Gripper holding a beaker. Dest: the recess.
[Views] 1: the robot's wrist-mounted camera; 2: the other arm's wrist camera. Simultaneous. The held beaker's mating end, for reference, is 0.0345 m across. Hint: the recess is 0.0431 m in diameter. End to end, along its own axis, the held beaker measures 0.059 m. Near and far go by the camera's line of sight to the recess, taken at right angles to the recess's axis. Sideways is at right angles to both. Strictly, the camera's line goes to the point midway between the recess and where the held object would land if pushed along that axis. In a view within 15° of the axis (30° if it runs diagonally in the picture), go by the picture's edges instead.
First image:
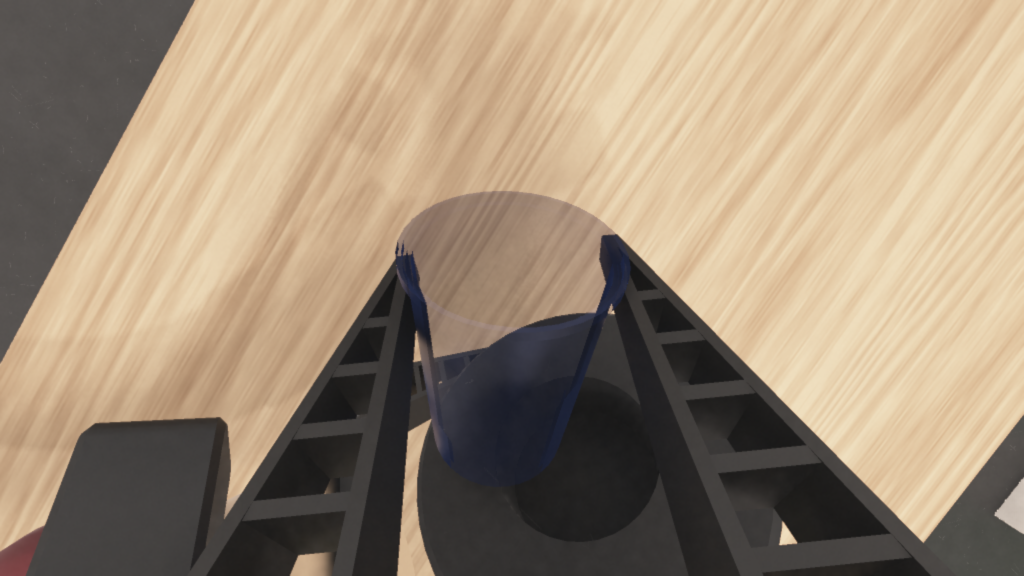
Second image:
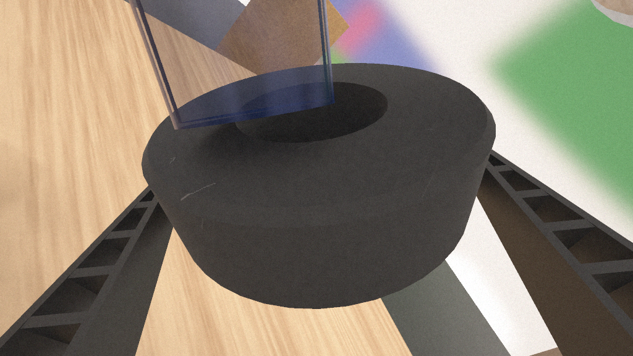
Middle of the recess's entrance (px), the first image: [573, 449]
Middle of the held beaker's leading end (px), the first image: [498, 423]
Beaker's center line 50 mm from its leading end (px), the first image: [510, 283]
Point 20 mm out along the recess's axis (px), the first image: [562, 416]
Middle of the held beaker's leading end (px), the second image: [258, 114]
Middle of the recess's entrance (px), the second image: [310, 105]
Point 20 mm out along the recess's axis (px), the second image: [301, 26]
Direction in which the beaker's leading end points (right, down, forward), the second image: [0.15, 0.94, 0.29]
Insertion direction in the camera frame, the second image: [0.10, 0.80, 0.59]
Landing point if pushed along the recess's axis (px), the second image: [263, 137]
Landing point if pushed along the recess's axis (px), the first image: [503, 431]
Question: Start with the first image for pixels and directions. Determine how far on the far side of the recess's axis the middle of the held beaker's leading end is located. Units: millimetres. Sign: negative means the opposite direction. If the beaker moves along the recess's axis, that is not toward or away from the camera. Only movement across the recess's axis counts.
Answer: 14
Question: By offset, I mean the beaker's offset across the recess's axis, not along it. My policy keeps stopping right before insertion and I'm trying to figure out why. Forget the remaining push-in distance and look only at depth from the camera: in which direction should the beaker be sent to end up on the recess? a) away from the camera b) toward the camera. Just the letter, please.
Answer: b
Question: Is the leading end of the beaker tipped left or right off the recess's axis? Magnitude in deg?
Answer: Left, 19.2°
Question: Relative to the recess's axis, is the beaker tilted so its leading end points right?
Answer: No
